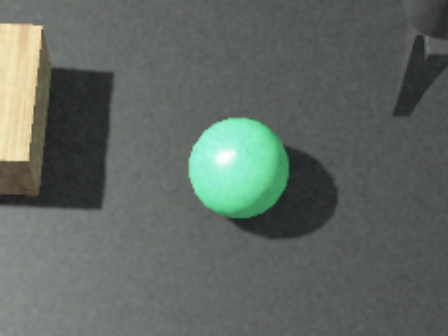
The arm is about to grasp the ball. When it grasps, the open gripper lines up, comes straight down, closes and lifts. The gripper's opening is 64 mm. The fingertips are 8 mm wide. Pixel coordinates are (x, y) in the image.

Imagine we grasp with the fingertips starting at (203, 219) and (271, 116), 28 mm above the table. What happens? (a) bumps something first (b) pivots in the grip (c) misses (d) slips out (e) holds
e
